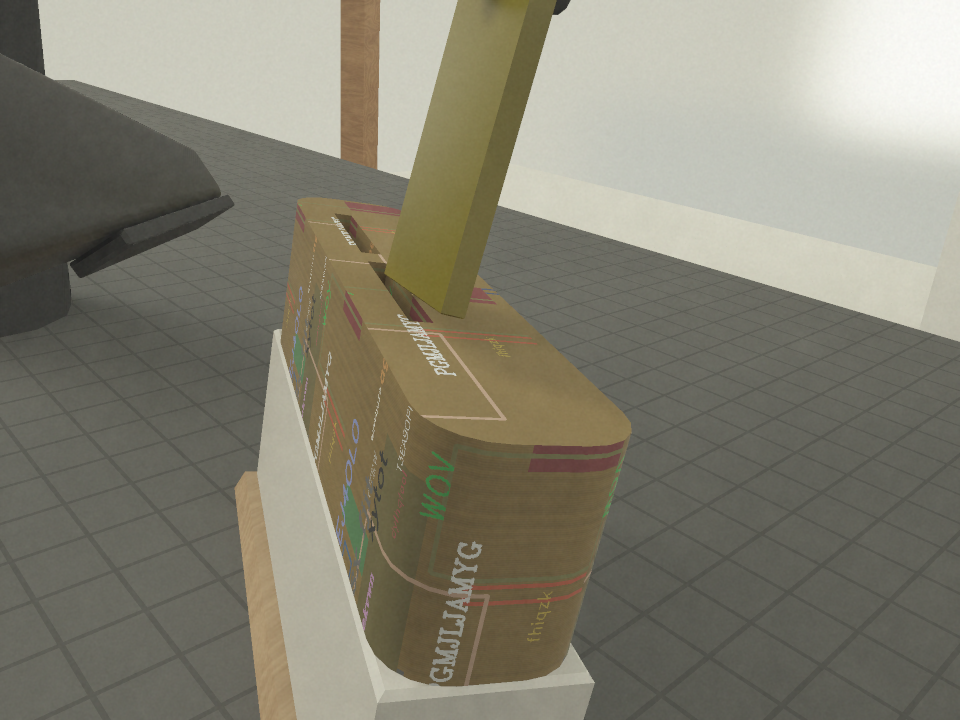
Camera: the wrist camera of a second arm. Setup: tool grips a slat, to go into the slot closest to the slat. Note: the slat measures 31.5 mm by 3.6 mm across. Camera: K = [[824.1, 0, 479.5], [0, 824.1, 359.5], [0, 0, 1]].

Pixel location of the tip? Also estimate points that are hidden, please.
(419, 294)

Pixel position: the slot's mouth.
(397, 289)

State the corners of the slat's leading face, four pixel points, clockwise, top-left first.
(384, 274), (403, 279), (464, 319), (440, 314)

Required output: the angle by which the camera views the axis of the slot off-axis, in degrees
74°

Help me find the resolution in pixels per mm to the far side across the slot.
1.7

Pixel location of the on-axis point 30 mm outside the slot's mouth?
(428, 107)

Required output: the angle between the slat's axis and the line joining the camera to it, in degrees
83°

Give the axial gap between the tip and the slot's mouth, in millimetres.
3.5 mm

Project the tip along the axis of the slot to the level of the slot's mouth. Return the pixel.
(416, 315)

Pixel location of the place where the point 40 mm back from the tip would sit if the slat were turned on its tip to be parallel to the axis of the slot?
(469, 18)

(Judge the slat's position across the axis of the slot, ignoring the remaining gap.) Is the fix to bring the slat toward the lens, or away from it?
Away from the lens, 12.7 mm.

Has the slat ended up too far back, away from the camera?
No

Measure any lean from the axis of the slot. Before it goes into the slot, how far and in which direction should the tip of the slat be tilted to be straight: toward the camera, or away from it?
10° away from the camera

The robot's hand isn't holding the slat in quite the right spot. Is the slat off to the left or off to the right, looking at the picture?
It's off to the right.

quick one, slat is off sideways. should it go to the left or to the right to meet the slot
to the left

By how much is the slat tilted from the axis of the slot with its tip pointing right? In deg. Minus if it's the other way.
-5

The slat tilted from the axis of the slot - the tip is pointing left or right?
left
